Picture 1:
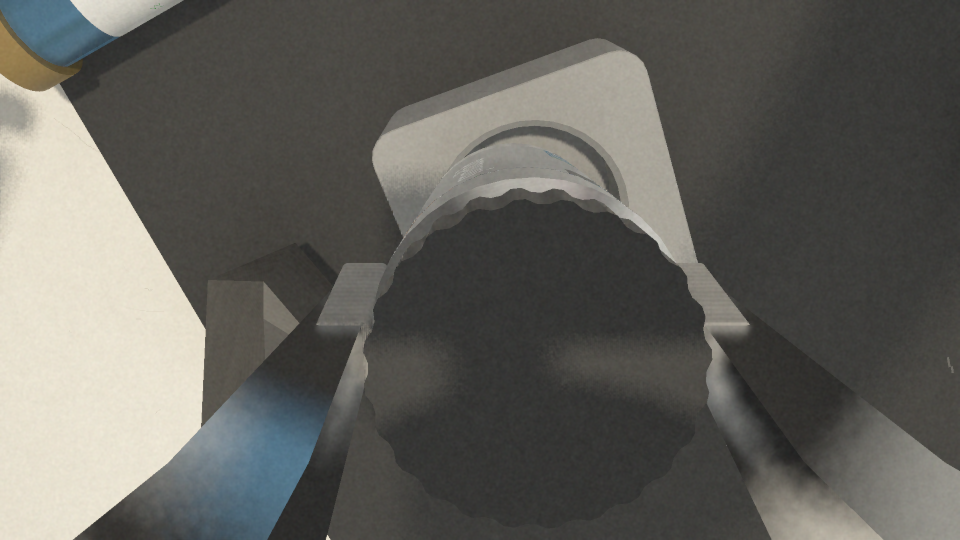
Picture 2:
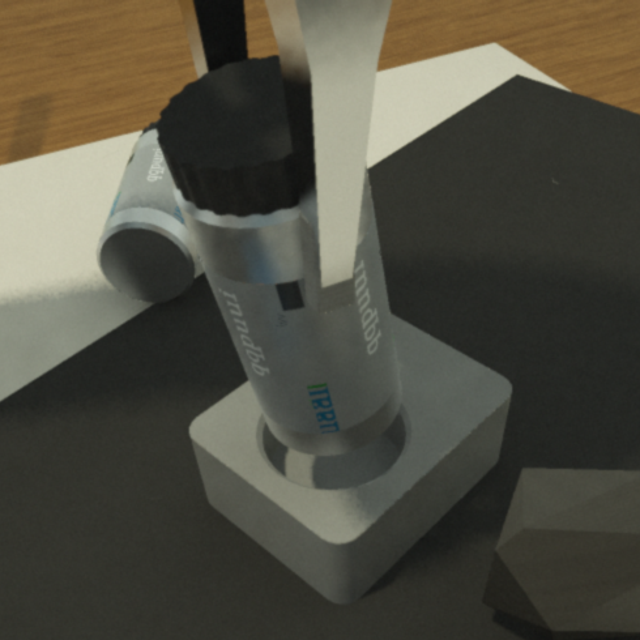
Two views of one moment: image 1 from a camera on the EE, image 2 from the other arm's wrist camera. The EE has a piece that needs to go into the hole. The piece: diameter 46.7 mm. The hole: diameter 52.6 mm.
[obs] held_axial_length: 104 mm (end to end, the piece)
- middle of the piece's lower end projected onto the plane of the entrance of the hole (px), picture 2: (335, 444)
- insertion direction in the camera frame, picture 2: [0.01, 0.63, 0.77]
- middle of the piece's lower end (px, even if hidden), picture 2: (333, 402)
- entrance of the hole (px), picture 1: (532, 216)
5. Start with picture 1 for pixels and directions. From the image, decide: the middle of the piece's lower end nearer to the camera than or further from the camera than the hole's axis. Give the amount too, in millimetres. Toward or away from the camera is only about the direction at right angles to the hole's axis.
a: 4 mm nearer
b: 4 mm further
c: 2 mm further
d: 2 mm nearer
a
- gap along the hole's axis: 21 mm
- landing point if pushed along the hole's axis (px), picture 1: (509, 207)
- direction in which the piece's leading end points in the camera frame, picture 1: [0.01, -0.22, 0.98]
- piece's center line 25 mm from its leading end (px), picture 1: (515, 250)
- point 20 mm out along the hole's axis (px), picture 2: (331, 390)
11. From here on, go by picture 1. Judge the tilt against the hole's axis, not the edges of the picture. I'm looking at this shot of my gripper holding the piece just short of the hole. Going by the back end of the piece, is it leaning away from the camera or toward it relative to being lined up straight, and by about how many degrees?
Toward the camera, 9°
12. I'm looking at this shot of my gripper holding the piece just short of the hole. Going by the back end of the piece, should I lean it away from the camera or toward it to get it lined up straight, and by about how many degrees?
Away from the camera, 9°
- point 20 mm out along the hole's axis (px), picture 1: (537, 239)
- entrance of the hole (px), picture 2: (334, 429)
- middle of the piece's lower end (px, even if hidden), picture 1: (512, 231)
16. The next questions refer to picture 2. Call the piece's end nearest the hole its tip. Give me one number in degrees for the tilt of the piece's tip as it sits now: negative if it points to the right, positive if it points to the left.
-8°
